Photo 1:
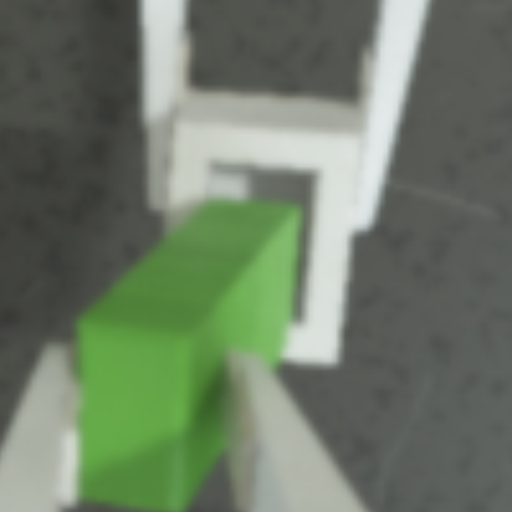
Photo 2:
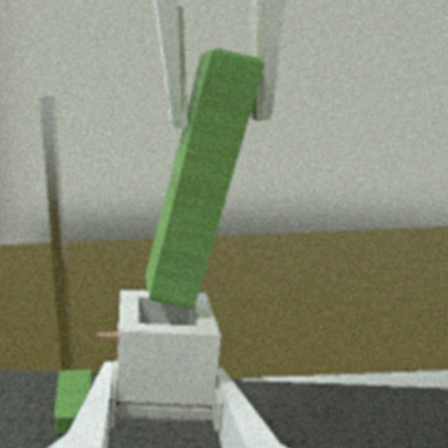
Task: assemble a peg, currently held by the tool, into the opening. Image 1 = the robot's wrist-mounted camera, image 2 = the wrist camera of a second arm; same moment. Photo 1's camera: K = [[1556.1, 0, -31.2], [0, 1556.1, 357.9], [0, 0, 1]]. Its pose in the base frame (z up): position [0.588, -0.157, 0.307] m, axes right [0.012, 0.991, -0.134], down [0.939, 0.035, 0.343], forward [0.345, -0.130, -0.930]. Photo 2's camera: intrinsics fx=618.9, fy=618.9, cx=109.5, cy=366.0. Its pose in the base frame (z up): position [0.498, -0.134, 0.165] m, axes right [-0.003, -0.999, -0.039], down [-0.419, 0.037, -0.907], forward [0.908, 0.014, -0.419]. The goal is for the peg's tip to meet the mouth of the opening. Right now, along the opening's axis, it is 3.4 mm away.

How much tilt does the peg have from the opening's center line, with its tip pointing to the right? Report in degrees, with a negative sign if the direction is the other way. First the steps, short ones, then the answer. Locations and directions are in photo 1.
Tip at (251, 269)
50 mm back along its center line: (140, 405)
If it were straight, that would be at (233, 421)
The difference has a component of 94.8 px to the left
At about 10.34 px/mm, that's 94.8 / 10.34 = 9.2 mm
Its tail end leans asin(9.2 / 50) = 11° that way, so its tip points to the right
So: 11

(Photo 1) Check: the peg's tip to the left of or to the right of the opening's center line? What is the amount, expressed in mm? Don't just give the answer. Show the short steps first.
Tip at (251, 269), opening at (255, 246)
Gap along the axis ≈ 3.4 mm
Pushed straight in, it lands at (252, 261)
Its miss has a component of 1.5 px to the left
Scale that way ≈ 7.92 px/mm
Offset = 1.5 / 7.92 = 0.2 mm
So: Left, 0.2 mm
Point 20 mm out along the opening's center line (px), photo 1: (250, 294)
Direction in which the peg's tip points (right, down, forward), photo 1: [0.38, -0.32, 0.87]
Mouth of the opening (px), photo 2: (166, 309)
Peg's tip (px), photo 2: (168, 294)
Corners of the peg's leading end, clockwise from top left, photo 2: (148, 280), (183, 287), (189, 309), (151, 301)
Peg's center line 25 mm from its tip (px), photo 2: (194, 194)
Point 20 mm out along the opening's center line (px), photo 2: (172, 229)
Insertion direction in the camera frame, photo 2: [-0.03, 0.91, 0.41]
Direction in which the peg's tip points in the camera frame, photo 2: [-0.21, 0.88, 0.42]
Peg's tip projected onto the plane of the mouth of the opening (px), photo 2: (167, 307)

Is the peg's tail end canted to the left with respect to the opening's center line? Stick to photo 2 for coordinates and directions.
No
